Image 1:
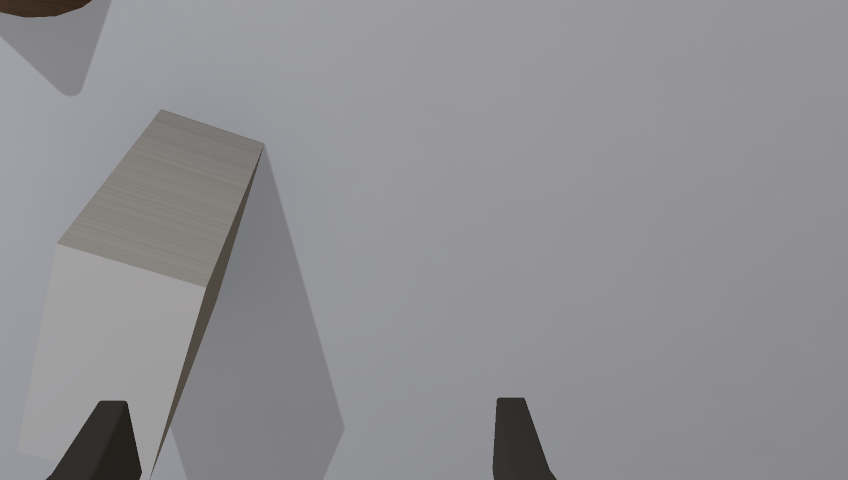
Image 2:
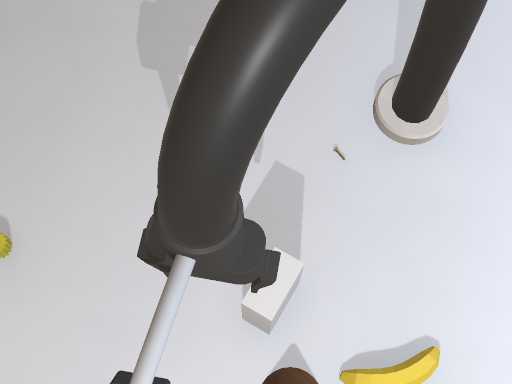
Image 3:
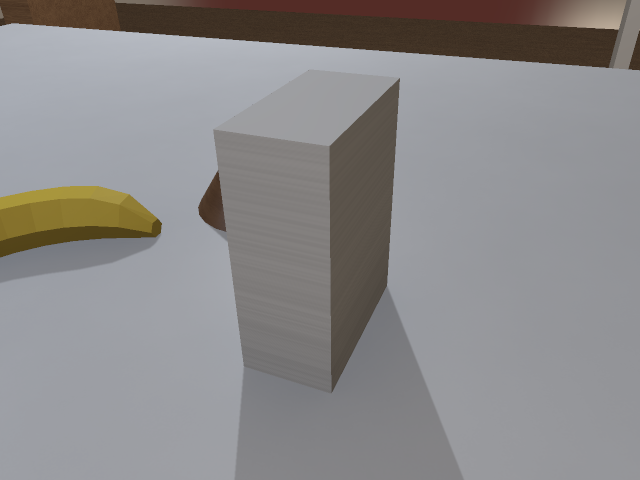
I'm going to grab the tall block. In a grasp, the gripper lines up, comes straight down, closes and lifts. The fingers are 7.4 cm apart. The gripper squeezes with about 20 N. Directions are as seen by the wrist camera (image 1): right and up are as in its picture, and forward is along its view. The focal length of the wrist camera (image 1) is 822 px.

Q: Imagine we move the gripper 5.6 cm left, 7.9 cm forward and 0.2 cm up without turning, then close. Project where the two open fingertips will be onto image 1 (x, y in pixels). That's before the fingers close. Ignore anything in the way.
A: (41, 367) and (287, 365)

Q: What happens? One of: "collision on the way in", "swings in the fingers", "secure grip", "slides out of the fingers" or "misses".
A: secure grip

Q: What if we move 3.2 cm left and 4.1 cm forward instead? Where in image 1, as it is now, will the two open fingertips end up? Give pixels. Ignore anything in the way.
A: (66, 399) and (356, 397)

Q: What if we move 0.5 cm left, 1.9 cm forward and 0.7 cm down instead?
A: (143, 448) and (467, 445)

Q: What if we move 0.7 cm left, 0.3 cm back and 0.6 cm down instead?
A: (98, 469) and (463, 466)
